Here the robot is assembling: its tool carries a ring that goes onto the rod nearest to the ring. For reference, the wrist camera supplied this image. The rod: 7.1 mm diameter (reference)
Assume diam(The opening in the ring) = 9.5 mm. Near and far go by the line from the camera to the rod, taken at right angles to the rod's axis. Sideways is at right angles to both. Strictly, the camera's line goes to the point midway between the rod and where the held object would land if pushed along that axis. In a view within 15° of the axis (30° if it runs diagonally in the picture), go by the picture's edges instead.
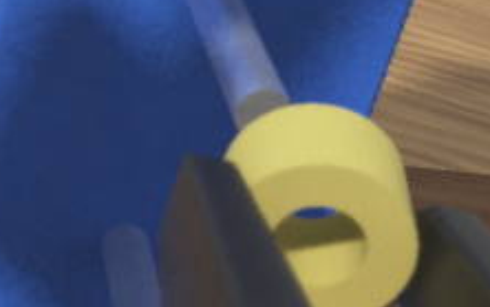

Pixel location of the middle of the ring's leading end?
(311, 181)
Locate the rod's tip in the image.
(264, 116)
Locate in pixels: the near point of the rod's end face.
(253, 92)
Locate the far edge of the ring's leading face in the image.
(343, 252)
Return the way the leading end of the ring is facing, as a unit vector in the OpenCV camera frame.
[0.16, -0.41, 0.90]
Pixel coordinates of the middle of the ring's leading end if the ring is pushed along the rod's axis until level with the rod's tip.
(271, 92)
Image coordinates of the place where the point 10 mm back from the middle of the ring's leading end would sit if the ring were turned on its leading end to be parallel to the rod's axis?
(333, 229)
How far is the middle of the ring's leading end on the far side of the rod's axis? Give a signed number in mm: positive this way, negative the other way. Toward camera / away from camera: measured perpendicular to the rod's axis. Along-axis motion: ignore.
-2.6
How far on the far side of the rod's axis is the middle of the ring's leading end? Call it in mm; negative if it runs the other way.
-2.6
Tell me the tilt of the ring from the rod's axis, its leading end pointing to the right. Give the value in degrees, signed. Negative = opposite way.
10
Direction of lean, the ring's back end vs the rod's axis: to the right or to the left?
left
